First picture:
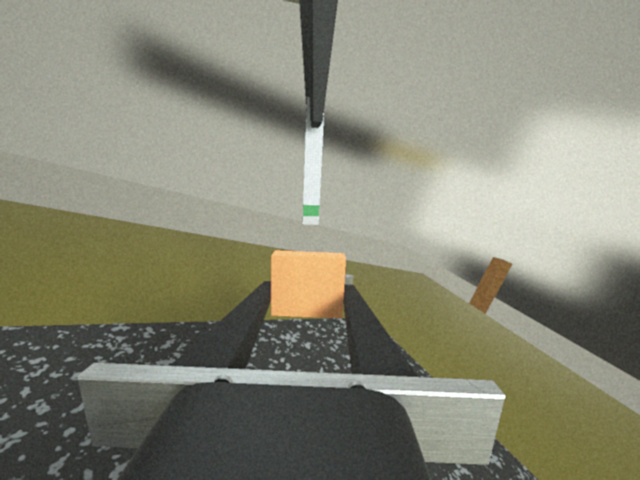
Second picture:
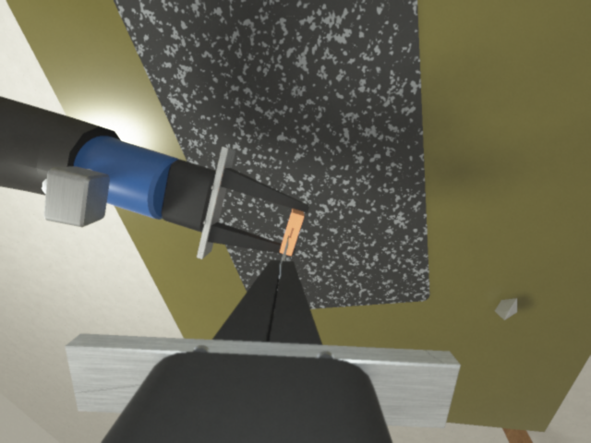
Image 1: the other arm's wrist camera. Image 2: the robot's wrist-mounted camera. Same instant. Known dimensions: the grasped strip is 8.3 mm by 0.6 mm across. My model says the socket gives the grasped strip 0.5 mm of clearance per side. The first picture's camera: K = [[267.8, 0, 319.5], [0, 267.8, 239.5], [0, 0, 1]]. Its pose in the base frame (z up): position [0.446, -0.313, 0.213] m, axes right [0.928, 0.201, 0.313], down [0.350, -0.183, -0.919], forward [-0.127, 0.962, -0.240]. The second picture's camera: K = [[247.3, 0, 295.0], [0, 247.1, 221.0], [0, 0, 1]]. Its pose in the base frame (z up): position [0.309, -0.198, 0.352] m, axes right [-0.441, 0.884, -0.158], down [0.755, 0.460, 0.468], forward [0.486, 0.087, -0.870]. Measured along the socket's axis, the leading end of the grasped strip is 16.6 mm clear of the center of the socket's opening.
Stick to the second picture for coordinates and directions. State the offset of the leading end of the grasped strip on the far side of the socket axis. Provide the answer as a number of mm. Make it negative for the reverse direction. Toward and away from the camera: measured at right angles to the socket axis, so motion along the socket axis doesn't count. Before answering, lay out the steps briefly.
The second picture: tip at [288, 240], socket at [291, 232]
The first picture: tip at [310, 224], socket at [306, 254]
Let g be the gap along the axis, d the offset away from the second picture's camera, and s the offset to the right in the second picture
s ≈ -1.8 mm
In the second picture it looks 6.3 mm out along the axis: 0.28 g + 0.96 d + 0.01 s = 6.3
In the first picture it looks 15.6 mm out along the axis: 0.97 g + 0.02 d + 0.25 s = 15.6
Solving: g = 16.5 mm, d = 1.8 mm
=> +1.8

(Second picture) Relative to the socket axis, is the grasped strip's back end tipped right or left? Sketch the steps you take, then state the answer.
Tip at [288, 240]
50 mm back along its center line: [281, 265]
If it were straight, that would be at [283, 265]
The difference has a component of 2.1 px left
At about 1.62 px/mm, that's 2.1 / 1.62 = 1.3 mm
Its back end leans asin(1.3 / 50) = 1° that way, so its tip points right
=> left

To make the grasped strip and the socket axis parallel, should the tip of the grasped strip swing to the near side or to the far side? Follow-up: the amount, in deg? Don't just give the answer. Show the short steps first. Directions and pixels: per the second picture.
If it were straight, the grasped strip would be seen about 18° from end-on
It's seen about 19° from end-on
Its back end leans 19 - 18 = 1° to the far side, so its tip points to the near side
=> far side, 1°

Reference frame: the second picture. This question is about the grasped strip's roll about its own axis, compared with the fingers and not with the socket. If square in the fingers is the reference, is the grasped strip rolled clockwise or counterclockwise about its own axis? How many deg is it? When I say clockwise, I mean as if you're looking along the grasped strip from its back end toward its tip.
0°

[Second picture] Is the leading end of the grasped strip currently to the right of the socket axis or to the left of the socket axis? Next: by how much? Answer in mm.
left, 1.8 mm

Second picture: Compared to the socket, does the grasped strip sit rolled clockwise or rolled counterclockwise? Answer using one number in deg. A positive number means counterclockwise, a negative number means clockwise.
+14

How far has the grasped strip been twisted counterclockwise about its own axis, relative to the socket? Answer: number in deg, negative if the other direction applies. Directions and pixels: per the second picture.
+14
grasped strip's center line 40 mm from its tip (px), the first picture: [313, 142]
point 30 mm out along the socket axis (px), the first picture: [307, 197]
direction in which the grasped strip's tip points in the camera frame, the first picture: [-0.05, 0.97, 0.22]
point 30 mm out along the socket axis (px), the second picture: [290, 243]
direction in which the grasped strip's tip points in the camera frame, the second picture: [0.05, -0.24, 0.97]
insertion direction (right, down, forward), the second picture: [0.03, -0.24, 0.97]
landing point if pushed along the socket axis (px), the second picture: [289, 234]
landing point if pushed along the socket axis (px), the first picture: [309, 255]
